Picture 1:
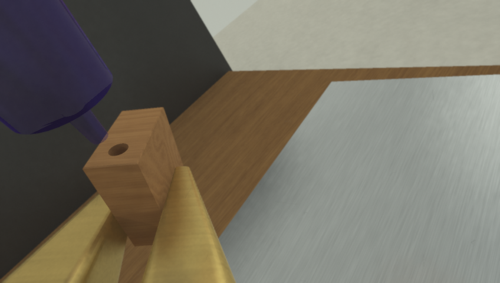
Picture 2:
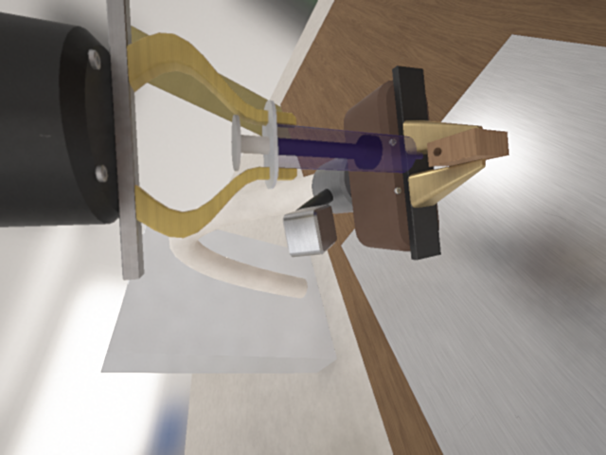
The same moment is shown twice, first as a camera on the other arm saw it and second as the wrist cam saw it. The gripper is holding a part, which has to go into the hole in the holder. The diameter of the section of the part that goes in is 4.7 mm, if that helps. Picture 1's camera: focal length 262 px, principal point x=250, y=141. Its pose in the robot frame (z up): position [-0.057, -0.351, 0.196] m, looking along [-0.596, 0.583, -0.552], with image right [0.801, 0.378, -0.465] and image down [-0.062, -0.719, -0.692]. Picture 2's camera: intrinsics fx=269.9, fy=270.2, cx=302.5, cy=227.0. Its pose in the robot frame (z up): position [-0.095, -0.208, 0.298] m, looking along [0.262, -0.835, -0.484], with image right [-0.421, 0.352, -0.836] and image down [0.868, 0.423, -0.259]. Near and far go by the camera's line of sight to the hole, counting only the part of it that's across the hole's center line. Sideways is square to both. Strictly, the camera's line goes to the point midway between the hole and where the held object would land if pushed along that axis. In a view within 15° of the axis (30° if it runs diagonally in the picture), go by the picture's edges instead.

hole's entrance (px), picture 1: x=118, y=149
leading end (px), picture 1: x=100, y=138
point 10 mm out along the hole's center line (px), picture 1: x=101, y=116
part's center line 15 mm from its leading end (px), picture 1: x=50, y=82
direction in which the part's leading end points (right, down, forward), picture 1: [0.18, 0.65, 0.74]
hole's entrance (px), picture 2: x=437, y=151
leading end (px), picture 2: x=420, y=155
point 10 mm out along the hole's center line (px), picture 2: x=426, y=151
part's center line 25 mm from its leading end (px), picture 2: x=383, y=153
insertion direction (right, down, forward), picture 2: [0.86, -0.13, 0.50]
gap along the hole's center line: 8 mm
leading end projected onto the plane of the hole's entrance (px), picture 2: x=429, y=156
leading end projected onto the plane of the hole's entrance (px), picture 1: x=114, y=163
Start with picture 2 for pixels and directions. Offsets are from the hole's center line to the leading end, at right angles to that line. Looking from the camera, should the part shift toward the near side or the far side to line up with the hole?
Near side
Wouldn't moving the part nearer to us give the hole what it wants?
Yes
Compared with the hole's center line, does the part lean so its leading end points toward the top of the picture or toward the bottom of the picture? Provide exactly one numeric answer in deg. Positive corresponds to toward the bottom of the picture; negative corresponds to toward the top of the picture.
3
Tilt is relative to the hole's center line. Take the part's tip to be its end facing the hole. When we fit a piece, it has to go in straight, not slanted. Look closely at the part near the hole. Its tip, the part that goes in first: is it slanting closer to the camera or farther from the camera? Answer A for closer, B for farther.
A
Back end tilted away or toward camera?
away
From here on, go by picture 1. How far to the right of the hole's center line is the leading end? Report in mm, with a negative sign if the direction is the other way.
-2
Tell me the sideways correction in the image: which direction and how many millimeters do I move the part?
Right, 2 mm
